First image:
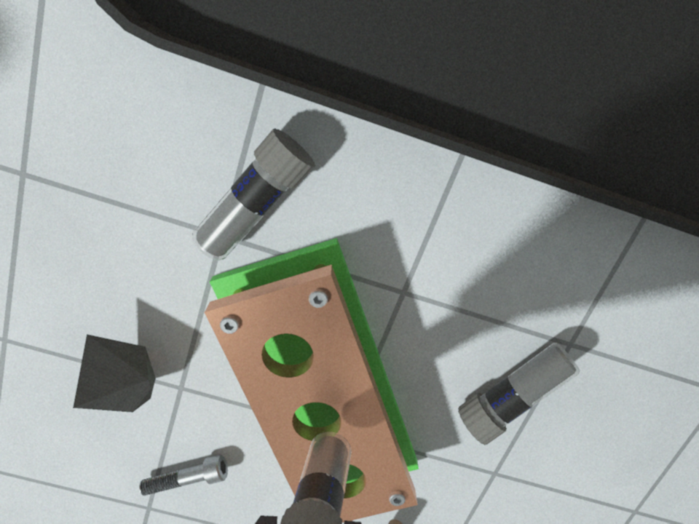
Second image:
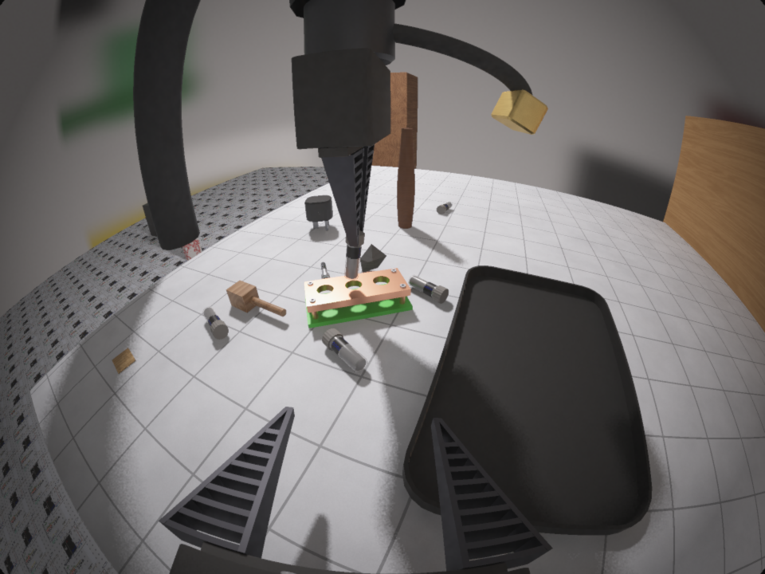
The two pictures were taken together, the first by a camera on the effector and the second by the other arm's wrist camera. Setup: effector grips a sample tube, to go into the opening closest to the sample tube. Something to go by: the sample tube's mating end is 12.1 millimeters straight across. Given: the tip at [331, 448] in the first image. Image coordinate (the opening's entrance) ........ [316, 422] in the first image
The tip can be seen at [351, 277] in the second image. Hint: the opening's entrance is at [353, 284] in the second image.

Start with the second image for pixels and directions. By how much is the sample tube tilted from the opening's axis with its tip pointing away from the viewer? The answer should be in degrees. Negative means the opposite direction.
-5

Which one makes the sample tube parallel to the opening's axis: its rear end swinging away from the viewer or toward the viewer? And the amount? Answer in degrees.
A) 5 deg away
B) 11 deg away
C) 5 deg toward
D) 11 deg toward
C

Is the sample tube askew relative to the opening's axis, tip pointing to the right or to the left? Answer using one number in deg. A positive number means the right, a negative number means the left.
-9

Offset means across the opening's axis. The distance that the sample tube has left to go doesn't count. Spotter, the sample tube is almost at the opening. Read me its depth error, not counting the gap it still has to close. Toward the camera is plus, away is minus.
+4.6 mm

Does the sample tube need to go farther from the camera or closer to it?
Farther from the camera, by 4.6 mm.
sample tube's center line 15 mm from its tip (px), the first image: [323, 482]
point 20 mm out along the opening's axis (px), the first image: [312, 470]
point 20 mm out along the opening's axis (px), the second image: [352, 264]
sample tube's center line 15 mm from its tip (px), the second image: [352, 260]
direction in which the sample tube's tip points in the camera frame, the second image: [-0.13, 0.88, 0.46]
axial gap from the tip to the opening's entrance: 10.7 mm
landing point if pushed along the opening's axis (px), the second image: [352, 287]
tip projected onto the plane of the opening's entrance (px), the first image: [332, 423]

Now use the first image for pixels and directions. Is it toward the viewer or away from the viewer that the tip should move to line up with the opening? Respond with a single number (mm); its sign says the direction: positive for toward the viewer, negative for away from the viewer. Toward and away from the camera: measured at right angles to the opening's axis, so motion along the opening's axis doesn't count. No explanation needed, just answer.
0.3

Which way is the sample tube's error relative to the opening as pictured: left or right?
Right
